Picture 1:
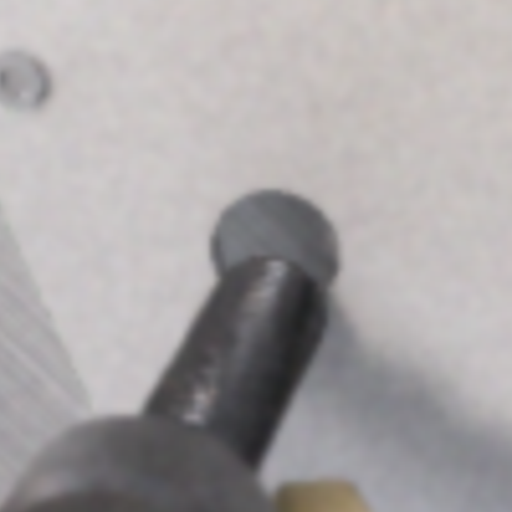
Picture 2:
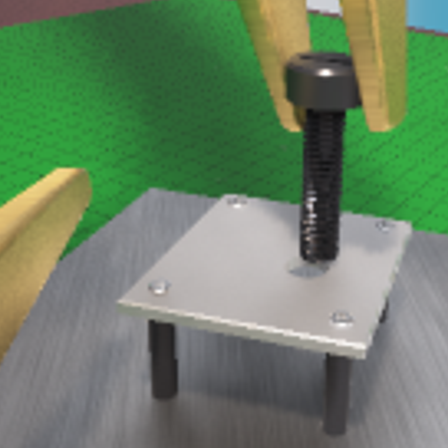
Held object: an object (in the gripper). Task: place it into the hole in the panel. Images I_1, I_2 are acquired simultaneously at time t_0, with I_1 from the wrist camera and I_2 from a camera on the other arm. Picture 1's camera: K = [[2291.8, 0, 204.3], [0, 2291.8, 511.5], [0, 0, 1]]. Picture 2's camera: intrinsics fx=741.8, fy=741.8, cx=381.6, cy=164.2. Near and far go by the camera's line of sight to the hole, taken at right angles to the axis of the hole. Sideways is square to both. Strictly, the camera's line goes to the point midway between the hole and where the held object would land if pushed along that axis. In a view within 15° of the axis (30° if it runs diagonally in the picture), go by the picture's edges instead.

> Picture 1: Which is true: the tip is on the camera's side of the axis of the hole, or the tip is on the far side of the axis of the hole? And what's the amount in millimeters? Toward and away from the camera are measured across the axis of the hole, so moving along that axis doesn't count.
3.1 mm to the far side
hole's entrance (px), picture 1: [275, 253]
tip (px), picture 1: [269, 309]
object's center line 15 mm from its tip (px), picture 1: [219, 404]
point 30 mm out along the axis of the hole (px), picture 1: [164, 453]
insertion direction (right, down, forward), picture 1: [0.22, -0.45, 0.86]
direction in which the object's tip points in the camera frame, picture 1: [0.22, -0.45, 0.86]
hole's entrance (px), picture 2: [307, 266]
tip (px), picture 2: [318, 254]
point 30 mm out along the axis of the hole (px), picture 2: [312, 123]
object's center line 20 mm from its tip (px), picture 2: [322, 162]
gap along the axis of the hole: 1.2 mm
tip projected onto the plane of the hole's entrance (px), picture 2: [318, 260]
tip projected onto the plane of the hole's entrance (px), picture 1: [273, 302]
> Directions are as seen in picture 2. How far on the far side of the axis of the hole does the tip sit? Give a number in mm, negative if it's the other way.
+2.6
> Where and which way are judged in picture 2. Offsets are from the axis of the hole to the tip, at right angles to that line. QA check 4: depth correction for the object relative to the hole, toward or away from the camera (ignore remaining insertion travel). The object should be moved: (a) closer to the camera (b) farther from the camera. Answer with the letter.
a
